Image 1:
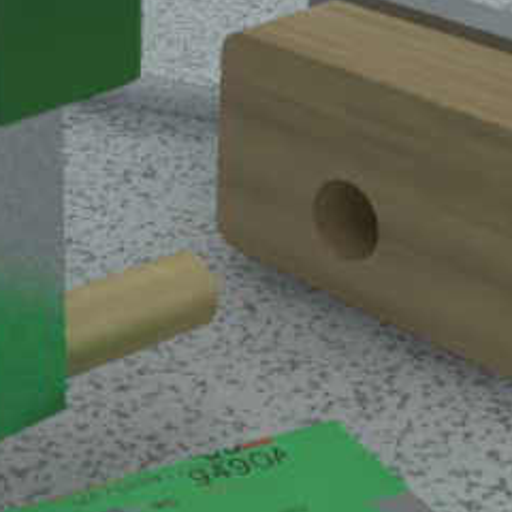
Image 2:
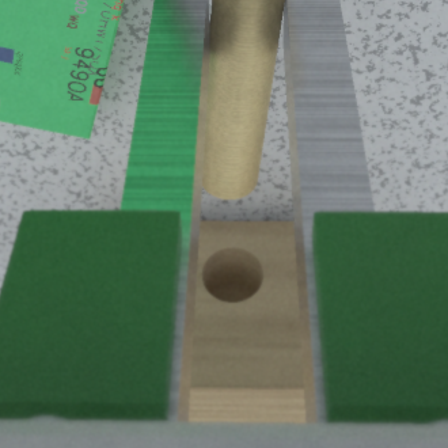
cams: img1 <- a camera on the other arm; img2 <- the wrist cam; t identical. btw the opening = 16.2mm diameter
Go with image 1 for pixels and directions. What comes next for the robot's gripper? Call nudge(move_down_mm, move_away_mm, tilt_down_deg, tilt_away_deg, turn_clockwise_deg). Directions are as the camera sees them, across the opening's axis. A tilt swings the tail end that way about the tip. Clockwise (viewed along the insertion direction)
nudge(0.4, 0.9, 3, -4, 0)
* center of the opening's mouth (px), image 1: (344, 220)
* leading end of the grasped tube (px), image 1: (192, 287)
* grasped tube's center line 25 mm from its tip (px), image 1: (75, 331)
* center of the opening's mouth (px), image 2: (232, 274)
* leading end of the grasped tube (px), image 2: (228, 175)
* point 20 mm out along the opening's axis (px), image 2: (231, 227)
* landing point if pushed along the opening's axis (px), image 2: (230, 277)
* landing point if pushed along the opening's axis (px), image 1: (347, 217)
